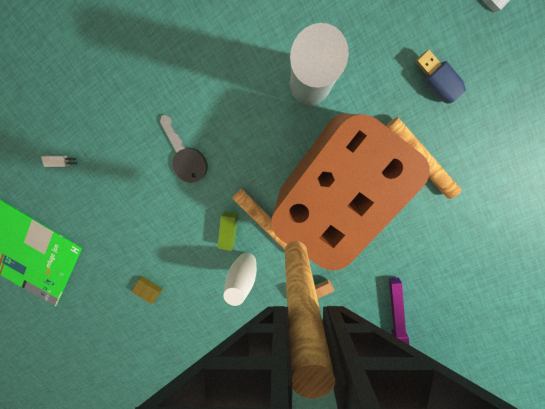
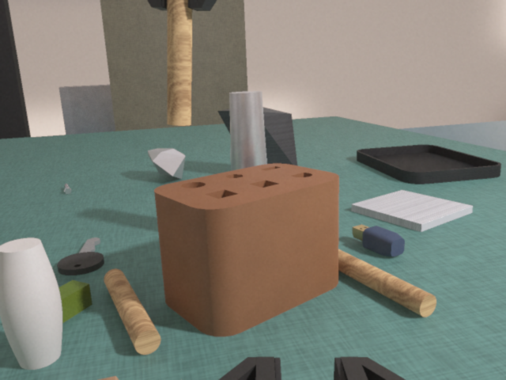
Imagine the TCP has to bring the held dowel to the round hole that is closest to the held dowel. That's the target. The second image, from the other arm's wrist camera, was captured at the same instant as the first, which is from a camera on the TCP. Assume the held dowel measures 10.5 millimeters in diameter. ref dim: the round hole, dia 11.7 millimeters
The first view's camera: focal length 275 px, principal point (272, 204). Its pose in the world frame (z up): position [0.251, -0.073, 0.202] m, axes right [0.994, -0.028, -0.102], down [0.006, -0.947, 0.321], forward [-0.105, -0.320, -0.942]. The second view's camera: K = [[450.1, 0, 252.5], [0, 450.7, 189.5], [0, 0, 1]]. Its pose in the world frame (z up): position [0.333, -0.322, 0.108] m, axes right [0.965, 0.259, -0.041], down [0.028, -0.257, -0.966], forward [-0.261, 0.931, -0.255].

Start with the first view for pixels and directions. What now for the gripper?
Tilt the held dowel's tail end 5 degrees to the left, pivoting on its leading end. Move the held dowel 0.9 mm to the right and 7.8 mm toward the viewer. Then slide it straight in.
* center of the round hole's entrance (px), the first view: (298, 213)
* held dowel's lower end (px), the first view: (295, 251)
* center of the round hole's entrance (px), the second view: (193, 184)
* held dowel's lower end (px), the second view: (179, 124)
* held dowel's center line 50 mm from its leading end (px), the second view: (179, 3)
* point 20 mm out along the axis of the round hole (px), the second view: (190, 143)
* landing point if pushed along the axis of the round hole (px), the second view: (184, 189)
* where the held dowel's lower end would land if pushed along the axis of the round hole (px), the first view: (296, 226)
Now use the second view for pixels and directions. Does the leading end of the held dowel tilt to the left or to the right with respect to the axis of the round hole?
left
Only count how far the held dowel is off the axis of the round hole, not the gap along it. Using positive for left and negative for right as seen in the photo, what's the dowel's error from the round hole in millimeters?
+4.3 mm
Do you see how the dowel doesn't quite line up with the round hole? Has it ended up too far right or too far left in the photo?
It's ended up too far left.
